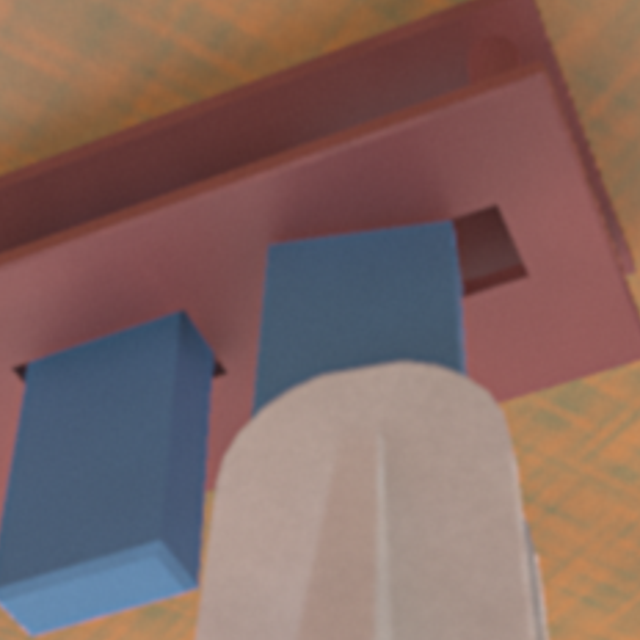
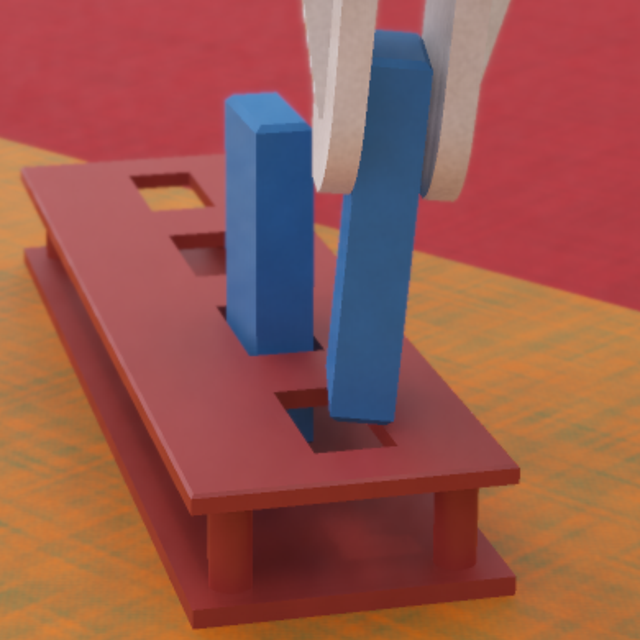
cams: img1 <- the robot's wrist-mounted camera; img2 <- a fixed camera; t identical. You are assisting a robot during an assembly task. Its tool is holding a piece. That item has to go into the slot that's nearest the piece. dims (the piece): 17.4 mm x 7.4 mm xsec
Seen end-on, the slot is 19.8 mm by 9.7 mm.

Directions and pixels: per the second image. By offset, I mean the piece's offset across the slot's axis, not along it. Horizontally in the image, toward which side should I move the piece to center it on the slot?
The left.

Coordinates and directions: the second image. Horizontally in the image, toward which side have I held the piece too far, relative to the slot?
The right.

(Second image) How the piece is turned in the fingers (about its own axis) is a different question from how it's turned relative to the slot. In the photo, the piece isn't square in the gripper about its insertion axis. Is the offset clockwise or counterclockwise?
Clockwise

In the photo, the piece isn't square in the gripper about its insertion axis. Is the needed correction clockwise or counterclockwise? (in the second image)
Counterclockwise

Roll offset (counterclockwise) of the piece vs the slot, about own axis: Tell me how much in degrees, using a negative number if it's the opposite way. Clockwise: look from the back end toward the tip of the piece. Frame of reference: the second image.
-13

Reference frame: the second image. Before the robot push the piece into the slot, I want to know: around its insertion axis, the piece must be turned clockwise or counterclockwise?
Counterclockwise

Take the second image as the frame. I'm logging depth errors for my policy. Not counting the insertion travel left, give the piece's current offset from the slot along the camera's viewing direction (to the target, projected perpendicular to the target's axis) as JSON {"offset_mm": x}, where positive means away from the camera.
{"offset_mm": 5}

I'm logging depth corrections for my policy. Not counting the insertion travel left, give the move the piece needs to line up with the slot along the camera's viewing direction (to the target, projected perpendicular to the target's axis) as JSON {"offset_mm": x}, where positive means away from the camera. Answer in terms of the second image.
{"offset_mm": -5}

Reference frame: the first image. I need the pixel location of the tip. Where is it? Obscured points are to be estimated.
(365, 259)

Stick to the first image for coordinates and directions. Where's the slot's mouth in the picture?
(417, 272)

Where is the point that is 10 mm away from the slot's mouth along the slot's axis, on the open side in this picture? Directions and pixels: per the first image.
(422, 343)

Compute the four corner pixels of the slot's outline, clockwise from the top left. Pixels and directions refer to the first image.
(303, 268), (497, 203), (529, 276), (343, 336)

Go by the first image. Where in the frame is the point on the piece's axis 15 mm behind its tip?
(364, 357)

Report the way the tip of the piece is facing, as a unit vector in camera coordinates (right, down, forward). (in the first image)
[0.00, -0.67, 0.75]

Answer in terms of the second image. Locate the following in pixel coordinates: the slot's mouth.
(333, 418)

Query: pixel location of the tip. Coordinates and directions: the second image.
(358, 399)

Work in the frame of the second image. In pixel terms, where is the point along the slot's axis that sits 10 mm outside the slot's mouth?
(334, 337)

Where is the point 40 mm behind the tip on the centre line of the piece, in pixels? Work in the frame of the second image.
(393, 67)

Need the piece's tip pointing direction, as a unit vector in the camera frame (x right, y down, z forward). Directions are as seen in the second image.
[-0.08, 0.94, 0.32]

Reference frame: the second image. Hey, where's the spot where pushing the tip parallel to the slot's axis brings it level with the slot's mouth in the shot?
(358, 403)

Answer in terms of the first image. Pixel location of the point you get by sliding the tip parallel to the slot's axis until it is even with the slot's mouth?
(365, 255)
